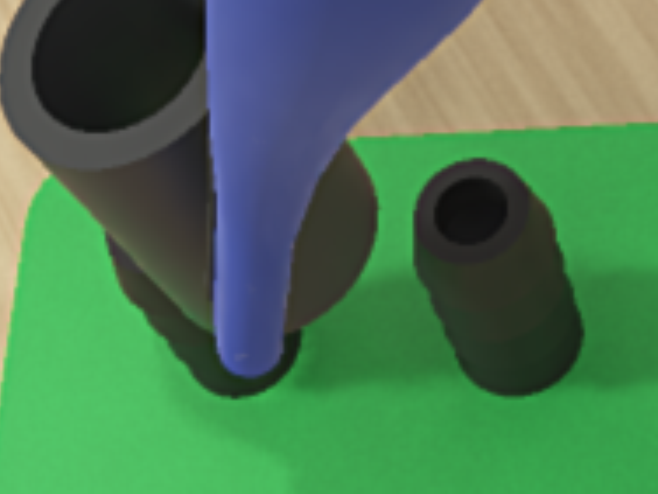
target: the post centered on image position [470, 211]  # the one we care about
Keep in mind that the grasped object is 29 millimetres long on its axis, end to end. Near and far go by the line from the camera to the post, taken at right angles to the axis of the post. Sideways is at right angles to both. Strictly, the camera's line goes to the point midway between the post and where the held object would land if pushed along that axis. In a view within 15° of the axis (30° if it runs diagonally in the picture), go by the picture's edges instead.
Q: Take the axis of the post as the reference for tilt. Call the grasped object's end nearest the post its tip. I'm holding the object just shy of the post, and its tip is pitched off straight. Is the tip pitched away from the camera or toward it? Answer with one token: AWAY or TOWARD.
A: TOWARD

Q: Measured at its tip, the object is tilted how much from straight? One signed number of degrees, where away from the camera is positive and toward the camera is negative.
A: -3.3°

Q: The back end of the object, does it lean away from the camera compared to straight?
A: Yes

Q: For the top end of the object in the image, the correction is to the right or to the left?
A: right

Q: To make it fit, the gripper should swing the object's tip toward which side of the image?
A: Left

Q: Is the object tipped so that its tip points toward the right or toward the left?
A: Its tip points toward the right.

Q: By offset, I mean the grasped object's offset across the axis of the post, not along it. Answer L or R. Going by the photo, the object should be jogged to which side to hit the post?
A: R

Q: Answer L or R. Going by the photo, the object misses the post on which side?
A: L

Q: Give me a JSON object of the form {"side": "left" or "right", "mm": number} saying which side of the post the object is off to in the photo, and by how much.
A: {"side": "left", "mm": 15.6}

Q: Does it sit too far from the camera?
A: No.
